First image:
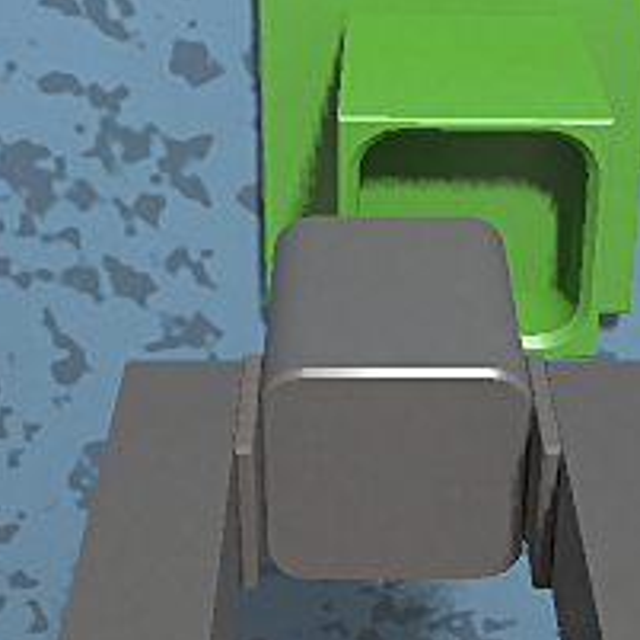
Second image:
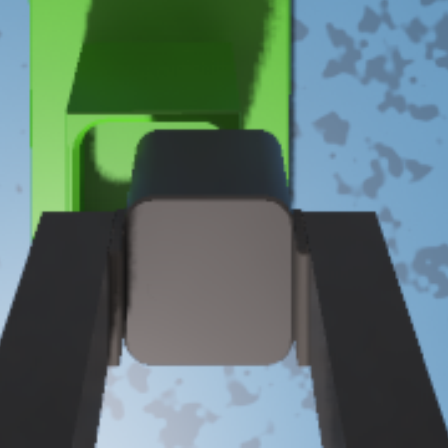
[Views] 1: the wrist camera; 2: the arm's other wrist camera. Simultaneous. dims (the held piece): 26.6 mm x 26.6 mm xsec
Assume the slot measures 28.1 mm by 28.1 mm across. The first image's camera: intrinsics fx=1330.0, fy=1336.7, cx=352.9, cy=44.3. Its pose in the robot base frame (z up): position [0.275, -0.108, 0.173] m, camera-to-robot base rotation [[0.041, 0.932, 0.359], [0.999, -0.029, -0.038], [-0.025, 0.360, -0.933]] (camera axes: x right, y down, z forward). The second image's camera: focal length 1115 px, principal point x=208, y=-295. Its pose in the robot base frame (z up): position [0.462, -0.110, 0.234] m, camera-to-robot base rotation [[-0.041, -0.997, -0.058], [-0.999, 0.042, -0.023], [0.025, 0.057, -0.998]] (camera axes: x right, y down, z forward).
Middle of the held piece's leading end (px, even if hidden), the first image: x=388, y=310
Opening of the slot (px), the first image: x=471, y=242
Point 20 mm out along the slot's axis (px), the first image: x=481, y=333
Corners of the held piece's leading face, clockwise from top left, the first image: x=277, y=217, x=500, y=217, x=491, y=397, x=282, y=397
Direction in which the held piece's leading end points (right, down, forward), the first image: [0.00, -0.41, 0.91]
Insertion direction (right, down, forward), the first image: [0.03, -0.36, 0.93]
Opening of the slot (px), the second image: x=153, y=197
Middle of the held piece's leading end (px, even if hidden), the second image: x=208, y=201
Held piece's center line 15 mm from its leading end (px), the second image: x=208, y=241
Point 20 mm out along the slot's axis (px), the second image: x=150, y=255
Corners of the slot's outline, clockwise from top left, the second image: x=78, y=125, x=227, y=124, x=227, y=268, x=79, y=270
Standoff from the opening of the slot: 9 mm
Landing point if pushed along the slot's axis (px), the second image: x=207, y=176
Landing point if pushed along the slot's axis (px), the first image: x=388, y=269
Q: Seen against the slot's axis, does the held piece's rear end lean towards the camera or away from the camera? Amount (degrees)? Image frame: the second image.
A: 3° towards
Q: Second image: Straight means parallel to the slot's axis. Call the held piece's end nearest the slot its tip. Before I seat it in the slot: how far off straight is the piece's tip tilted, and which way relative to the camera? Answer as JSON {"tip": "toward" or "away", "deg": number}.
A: {"tip": "away", "deg": 3}
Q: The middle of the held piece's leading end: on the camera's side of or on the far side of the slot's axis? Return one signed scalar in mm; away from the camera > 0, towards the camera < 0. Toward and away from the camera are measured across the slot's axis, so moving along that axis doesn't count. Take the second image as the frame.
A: -4
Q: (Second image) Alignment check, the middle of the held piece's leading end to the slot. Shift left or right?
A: Left
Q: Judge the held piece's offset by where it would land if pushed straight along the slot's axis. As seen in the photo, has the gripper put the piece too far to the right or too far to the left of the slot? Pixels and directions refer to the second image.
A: It has put it too far to the right.
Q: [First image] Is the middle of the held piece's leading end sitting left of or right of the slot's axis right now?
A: Left
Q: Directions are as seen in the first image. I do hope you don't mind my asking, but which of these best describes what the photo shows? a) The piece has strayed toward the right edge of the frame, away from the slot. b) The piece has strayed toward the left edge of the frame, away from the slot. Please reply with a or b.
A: b
